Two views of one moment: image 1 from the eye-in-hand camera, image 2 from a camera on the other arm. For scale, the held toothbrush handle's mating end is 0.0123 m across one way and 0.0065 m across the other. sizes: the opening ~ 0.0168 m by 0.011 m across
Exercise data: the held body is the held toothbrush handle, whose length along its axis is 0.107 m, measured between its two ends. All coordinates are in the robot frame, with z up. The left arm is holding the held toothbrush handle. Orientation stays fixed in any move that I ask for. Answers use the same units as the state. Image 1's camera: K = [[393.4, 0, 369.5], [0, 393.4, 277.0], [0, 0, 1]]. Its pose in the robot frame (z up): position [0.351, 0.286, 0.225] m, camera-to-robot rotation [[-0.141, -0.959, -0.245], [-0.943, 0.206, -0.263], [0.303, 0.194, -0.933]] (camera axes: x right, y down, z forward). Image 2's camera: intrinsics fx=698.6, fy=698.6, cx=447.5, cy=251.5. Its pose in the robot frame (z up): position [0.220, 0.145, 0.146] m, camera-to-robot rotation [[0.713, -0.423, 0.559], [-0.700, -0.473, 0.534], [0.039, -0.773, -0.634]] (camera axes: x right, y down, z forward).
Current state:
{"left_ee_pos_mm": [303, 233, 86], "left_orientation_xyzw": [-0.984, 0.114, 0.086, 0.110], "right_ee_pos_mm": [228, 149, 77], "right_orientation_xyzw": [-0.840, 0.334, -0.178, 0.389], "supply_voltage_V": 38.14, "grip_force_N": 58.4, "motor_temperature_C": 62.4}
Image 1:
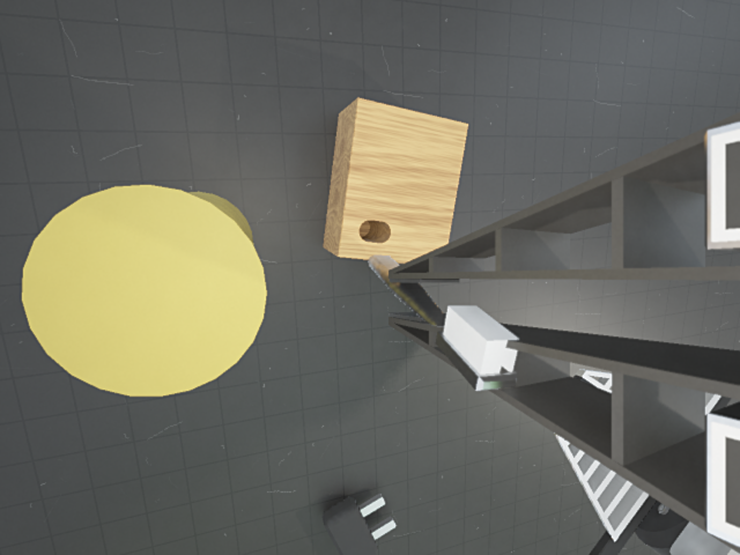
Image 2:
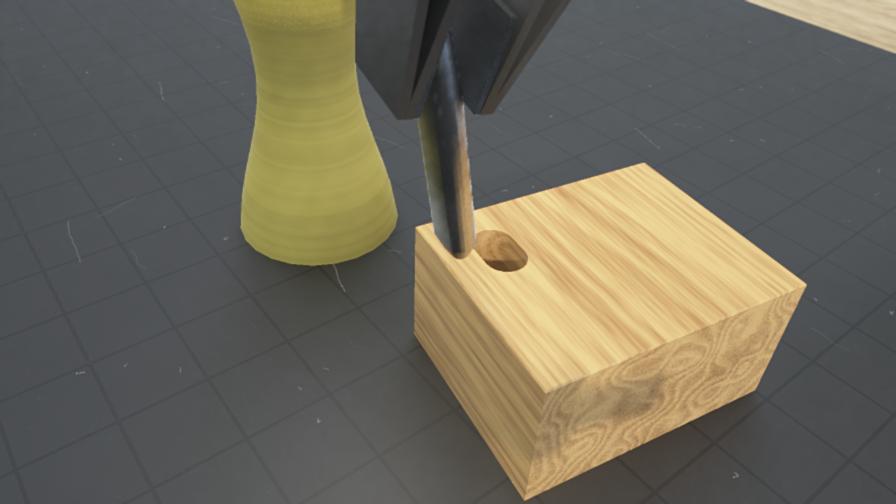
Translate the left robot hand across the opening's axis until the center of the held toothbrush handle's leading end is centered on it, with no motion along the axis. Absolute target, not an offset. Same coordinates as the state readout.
[316, 231, 86]

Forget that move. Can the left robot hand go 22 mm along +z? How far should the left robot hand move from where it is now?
[0, 0, 22]
